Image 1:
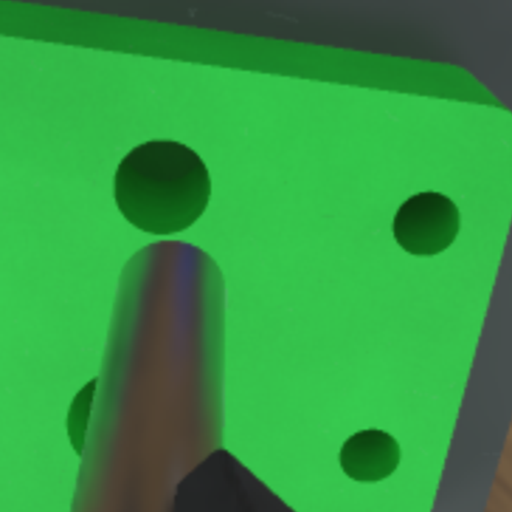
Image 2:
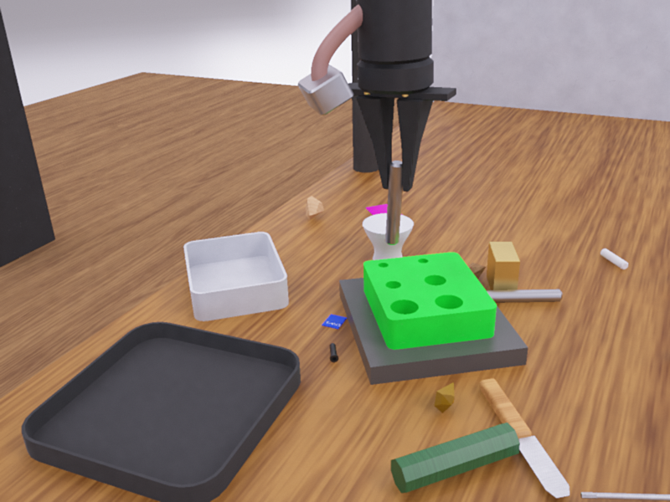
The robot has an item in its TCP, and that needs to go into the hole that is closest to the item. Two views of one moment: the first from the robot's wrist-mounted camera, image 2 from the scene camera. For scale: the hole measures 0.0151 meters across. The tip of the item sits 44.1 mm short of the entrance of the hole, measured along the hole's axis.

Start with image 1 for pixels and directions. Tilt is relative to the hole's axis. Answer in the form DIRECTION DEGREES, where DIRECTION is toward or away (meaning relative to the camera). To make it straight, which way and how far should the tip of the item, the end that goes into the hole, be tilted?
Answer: away 2
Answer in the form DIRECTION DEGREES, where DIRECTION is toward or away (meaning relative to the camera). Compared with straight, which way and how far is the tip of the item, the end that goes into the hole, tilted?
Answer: toward 2
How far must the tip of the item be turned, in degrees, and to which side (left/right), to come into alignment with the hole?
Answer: 2 degrees, left
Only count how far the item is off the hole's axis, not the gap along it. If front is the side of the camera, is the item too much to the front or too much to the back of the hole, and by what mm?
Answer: Too much to the front, 1.3 mm.
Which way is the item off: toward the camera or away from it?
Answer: Toward the camera, 1.3 mm.
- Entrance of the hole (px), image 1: [162, 187]
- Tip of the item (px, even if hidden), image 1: [172, 284]
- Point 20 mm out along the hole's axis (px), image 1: [160, 229]
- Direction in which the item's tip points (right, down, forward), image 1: [0.05, -0.48, 0.88]
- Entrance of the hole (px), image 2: [393, 284]
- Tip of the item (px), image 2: [391, 242]
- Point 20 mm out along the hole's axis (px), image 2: [393, 266]
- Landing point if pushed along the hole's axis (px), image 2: [391, 284]
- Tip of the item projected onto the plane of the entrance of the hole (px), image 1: [173, 180]
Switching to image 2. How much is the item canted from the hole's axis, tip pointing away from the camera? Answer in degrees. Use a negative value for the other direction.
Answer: +1
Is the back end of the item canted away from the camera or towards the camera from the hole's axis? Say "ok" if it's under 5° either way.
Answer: ok
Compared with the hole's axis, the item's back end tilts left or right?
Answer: Right
